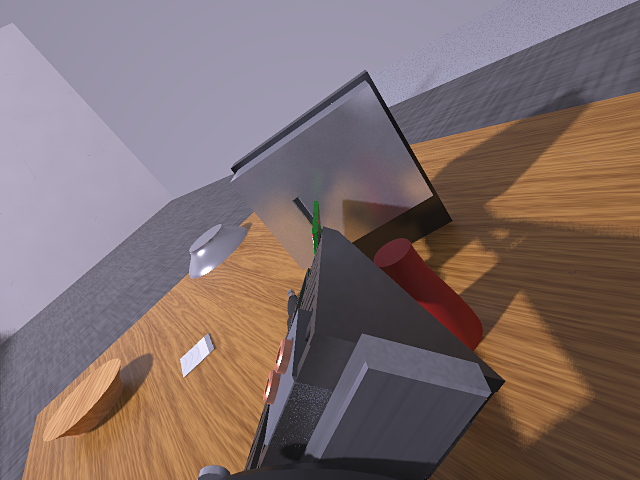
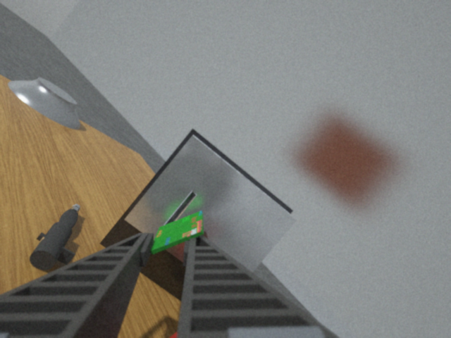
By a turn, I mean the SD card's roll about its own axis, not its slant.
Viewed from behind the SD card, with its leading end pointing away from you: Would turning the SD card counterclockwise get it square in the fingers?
no

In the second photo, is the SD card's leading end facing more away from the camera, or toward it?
away

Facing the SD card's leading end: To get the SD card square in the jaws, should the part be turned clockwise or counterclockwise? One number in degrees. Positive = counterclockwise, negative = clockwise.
23

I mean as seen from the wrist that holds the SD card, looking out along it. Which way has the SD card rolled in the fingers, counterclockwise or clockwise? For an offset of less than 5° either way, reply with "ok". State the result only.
counterclockwise
